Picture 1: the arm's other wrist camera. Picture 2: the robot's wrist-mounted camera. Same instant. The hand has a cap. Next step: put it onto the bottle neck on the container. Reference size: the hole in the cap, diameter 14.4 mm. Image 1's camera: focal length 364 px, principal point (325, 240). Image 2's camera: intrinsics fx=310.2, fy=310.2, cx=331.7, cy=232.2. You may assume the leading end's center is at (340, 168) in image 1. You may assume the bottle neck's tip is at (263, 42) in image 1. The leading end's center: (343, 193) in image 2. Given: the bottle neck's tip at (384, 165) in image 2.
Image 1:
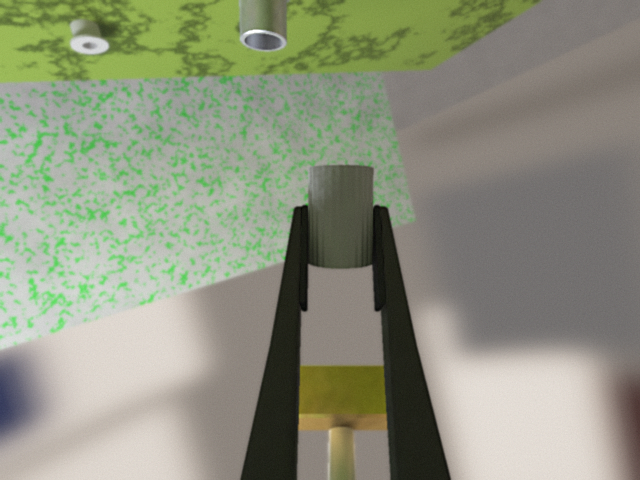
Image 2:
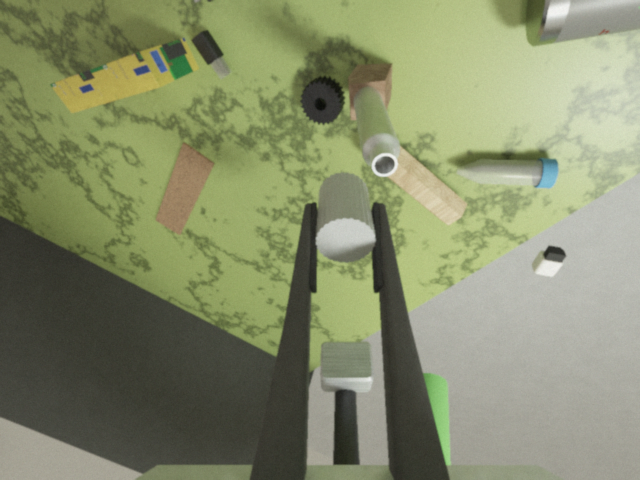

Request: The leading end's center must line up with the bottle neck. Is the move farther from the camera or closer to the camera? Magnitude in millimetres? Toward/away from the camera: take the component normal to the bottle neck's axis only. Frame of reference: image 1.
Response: closer, 3.9 mm
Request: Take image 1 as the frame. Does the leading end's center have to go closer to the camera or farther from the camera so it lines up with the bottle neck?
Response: closer
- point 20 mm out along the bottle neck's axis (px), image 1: (265, 115)
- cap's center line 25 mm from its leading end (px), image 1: (340, 249)
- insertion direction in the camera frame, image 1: [0.00, -0.99, -0.10]
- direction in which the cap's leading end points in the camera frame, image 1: [0.00, -0.99, -0.10]
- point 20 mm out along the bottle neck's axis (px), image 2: (390, 186)
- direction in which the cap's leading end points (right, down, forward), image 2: [0.00, -0.64, 0.76]
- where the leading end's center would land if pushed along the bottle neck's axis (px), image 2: (341, 155)
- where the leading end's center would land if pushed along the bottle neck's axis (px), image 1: (341, 49)
